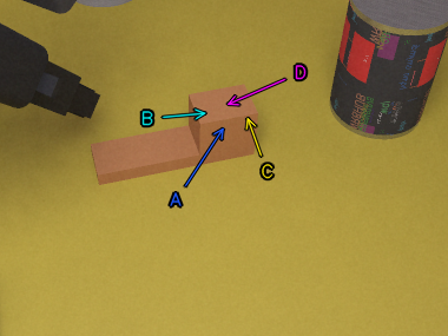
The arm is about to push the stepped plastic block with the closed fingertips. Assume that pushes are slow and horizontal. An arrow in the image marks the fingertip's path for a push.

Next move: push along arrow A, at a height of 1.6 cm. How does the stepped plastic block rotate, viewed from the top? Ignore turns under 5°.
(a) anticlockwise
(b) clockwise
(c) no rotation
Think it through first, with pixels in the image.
The push goes from [185, 185] to [222, 128].
In the image, it goes mostly up.
The center of mass is at [197, 134].
The push's line passes right of the center of mass.
Pushing up, right of the center of mass, turns it counterclockwise.
Answer: a
